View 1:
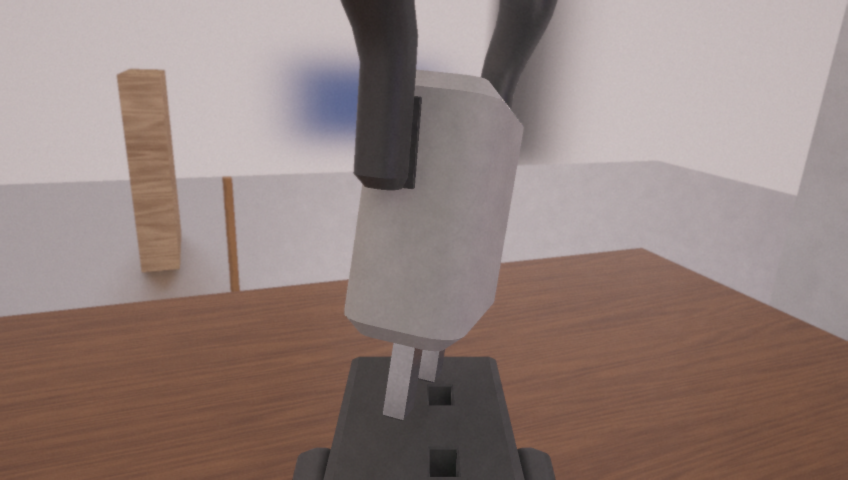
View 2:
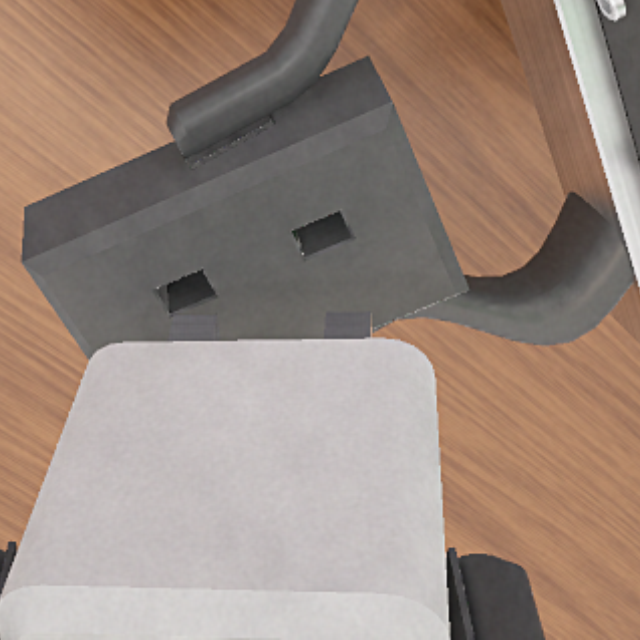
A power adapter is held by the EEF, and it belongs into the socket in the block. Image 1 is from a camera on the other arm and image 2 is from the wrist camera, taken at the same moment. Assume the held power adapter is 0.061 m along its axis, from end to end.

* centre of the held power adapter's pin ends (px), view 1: (415, 393)
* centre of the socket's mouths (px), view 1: (441, 424)
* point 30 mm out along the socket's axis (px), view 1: (443, 292)
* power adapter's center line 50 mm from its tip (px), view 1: (453, 150)
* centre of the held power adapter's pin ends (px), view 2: (272, 322)
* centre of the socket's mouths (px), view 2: (253, 264)
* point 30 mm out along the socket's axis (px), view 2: (287, 408)
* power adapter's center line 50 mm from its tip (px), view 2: (229, 602)
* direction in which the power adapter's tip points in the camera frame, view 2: [0.14, -0.46, 0.88]
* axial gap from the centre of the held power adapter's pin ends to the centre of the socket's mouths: 7 mm
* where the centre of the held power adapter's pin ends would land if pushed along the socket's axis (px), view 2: (265, 292)
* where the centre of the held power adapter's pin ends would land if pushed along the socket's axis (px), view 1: (415, 423)

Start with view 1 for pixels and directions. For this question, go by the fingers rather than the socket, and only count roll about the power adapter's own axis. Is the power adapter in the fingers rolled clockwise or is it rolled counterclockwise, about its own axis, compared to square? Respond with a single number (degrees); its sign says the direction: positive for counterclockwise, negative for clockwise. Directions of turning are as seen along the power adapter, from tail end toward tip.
7

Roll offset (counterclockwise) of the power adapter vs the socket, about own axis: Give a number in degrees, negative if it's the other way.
-17

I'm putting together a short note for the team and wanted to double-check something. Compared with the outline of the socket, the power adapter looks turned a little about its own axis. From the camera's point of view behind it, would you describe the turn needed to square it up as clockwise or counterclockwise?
Counterclockwise

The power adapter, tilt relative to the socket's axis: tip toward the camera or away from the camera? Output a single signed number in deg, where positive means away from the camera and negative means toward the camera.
-12

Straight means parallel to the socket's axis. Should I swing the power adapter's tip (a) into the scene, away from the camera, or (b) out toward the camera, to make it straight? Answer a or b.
a

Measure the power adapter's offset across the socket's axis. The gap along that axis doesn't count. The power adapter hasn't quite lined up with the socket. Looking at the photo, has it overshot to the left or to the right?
It has overshot to the left.

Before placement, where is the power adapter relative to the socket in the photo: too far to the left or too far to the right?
It's too far to the left.

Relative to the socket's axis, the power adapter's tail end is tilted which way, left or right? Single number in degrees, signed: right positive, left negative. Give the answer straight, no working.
9

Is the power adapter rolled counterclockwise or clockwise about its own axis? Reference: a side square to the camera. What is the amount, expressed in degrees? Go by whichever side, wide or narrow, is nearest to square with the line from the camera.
clockwise, 13°

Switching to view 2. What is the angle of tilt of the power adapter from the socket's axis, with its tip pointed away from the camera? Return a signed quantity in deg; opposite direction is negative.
6

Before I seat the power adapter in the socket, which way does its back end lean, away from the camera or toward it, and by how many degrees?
Toward the camera, by 6 degrees.
